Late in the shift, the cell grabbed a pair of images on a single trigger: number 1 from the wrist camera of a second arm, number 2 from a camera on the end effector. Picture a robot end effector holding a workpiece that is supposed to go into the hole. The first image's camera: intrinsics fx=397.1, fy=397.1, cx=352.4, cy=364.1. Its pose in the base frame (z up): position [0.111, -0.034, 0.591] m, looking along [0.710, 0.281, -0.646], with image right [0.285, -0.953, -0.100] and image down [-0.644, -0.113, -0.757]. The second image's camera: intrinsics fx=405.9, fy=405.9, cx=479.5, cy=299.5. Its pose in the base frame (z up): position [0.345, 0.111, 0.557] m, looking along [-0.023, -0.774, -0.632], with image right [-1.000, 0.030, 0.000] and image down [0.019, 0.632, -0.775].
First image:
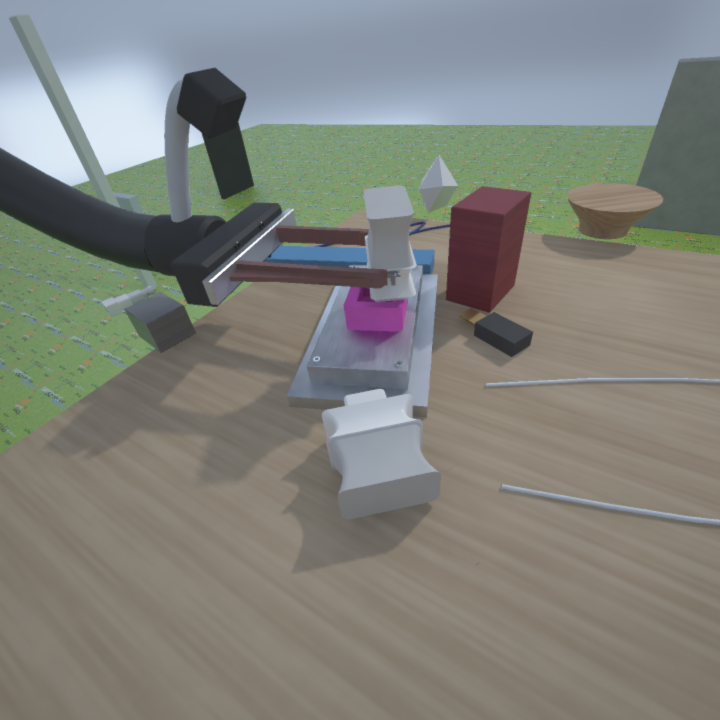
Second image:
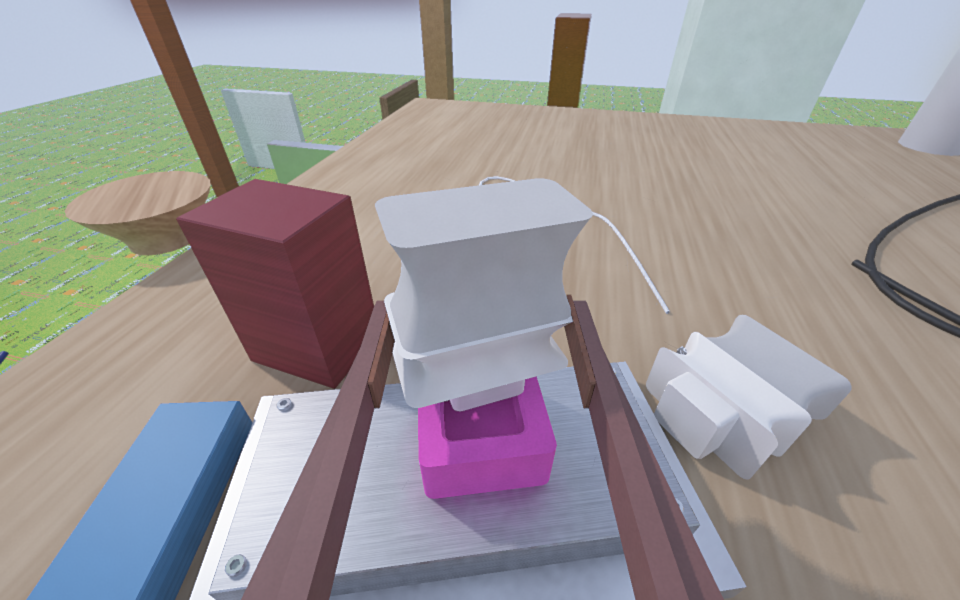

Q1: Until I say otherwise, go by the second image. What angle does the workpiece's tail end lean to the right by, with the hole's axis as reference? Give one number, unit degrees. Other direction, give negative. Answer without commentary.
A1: 1
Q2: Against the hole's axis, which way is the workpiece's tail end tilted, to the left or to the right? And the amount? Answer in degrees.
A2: right, 1°
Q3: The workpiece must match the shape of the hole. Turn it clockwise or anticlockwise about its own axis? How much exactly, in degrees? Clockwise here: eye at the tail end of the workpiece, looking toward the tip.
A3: clockwise, 13°
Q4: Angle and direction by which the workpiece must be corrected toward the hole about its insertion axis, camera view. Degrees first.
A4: 13° clockwise
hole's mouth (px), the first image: [376, 291]
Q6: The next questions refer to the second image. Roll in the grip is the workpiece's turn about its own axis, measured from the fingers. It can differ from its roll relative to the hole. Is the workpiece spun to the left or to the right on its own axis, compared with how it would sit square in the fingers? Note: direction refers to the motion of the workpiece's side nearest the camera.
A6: right
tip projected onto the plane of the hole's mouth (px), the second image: [478, 377]
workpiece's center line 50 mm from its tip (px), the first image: [387, 219]
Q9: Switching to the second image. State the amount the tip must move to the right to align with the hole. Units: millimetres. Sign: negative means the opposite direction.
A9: 1
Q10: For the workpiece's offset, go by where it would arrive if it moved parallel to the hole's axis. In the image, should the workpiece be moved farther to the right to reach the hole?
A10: Yes
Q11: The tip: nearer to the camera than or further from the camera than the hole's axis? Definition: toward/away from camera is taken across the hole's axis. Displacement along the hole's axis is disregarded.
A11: further
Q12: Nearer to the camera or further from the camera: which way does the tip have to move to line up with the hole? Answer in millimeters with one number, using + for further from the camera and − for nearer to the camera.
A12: -10
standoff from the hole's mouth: 0 mm
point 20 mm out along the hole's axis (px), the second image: [481, 358]
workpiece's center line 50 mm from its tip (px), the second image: [482, 246]
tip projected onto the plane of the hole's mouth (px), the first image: [390, 292]
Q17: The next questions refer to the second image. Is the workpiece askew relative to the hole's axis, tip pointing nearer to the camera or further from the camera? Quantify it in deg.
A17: nearer, 1°
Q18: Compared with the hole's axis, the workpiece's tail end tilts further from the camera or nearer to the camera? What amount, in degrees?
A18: further, 1°
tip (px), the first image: [390, 291]
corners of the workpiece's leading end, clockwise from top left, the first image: [373, 284], [404, 281], [409, 298], [375, 302]
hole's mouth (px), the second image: [481, 401]
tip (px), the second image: [478, 376]
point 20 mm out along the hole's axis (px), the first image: [374, 265]
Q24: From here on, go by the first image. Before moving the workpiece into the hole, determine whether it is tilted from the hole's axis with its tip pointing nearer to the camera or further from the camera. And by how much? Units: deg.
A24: further, 1°
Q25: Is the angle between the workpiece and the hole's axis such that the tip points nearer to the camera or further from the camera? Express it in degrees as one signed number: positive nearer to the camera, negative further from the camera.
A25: -1
